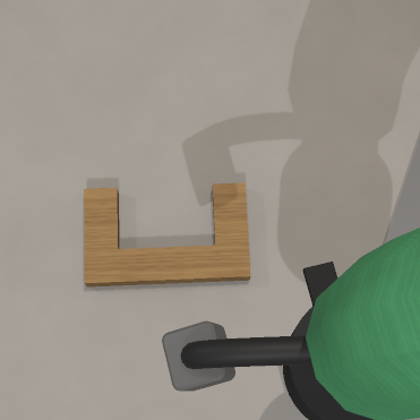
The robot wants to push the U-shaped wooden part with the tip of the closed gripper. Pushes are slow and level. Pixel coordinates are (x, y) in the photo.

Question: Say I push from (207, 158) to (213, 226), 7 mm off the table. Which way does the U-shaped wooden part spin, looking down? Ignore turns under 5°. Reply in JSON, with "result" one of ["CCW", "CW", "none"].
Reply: {"result": "CW"}
